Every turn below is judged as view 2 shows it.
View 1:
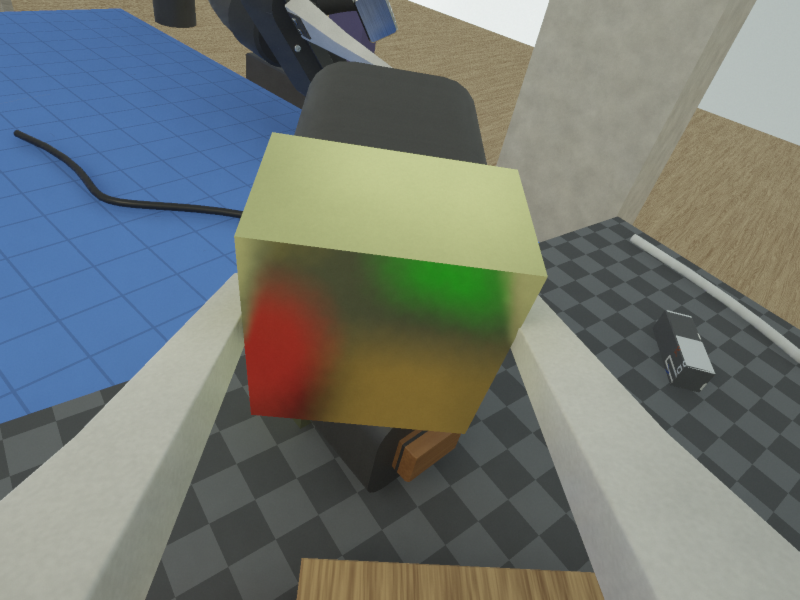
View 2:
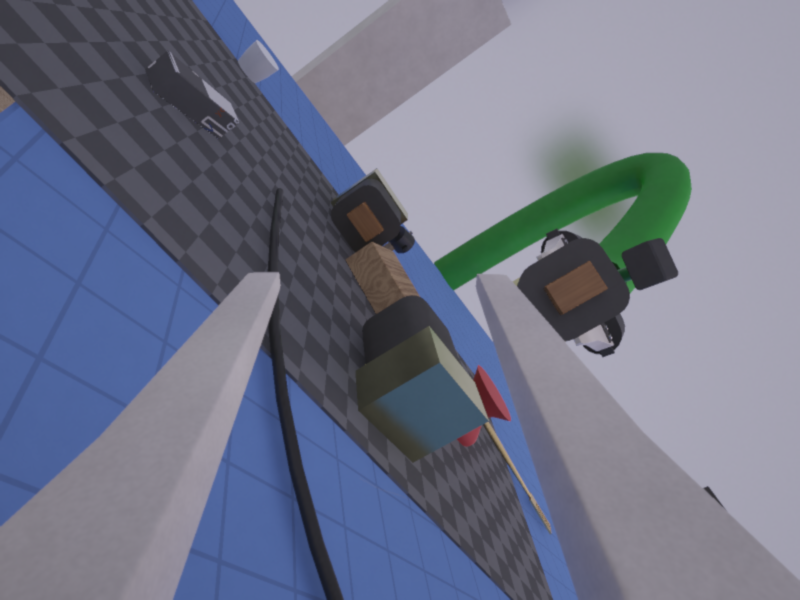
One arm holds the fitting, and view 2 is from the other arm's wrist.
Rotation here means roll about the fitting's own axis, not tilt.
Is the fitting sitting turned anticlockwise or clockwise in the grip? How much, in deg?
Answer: anticlockwise, 7°
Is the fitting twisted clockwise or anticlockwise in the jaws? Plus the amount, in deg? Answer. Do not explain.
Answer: anticlockwise, 7°
